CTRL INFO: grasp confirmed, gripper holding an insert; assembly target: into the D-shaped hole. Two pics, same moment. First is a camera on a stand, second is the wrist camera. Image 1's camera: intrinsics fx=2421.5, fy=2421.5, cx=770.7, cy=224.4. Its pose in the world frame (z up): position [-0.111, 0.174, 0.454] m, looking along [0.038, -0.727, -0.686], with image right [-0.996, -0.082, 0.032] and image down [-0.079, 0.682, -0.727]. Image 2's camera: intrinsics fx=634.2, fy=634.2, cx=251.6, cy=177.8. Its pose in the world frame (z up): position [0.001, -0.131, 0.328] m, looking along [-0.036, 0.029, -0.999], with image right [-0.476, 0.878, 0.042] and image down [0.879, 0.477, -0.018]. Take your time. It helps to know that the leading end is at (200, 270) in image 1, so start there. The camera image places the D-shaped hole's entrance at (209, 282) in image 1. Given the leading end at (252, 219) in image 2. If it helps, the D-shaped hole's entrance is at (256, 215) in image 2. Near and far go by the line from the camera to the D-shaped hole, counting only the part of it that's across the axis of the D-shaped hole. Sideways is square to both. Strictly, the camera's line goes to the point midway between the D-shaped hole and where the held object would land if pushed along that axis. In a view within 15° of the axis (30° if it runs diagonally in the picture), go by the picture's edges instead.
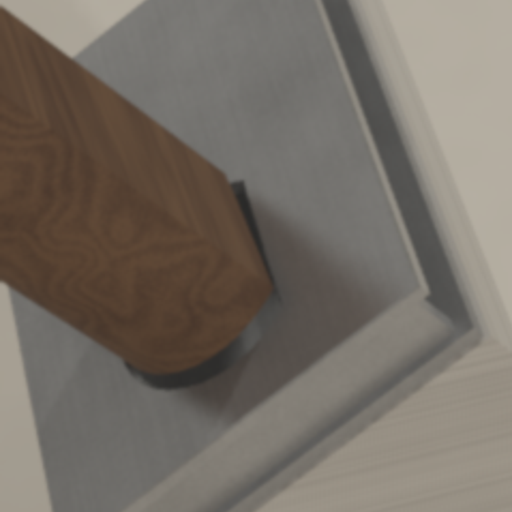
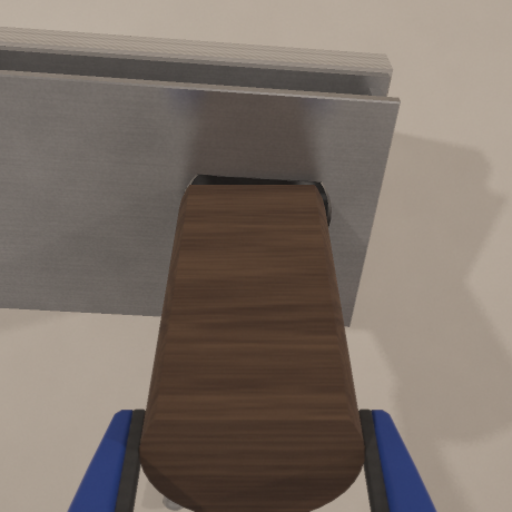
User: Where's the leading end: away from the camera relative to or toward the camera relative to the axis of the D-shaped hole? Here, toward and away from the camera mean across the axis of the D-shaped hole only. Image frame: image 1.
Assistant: away
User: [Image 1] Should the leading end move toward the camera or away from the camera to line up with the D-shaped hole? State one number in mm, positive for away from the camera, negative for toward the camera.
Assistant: -0.9
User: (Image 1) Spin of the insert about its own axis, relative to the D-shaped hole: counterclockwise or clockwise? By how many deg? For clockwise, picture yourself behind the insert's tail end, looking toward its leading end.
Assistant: 4° counterclockwise
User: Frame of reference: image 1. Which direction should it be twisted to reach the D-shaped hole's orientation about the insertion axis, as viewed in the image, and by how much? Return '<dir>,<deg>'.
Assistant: clockwise,4
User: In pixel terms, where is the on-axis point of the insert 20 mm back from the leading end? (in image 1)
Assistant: (120, 215)
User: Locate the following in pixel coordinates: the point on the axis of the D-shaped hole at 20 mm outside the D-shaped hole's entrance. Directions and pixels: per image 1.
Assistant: (130, 228)
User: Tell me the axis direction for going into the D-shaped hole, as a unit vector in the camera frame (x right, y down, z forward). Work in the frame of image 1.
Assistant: [0.50, 0.48, 0.72]
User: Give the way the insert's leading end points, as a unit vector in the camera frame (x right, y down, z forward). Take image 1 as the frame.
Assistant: [0.50, 0.48, 0.72]
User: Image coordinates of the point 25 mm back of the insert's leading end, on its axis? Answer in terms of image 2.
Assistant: (252, 281)
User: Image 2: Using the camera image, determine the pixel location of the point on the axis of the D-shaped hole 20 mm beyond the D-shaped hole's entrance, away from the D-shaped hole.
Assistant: (256, 262)
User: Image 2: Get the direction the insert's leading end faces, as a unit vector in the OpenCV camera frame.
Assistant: [0.00, -0.54, 0.84]
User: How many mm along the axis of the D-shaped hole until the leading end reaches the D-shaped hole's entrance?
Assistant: 2.6 mm
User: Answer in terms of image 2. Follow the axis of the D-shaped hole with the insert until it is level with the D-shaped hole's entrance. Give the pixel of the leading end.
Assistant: (252, 213)
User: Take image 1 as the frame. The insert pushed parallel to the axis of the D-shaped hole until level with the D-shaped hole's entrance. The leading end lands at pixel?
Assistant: (209, 277)
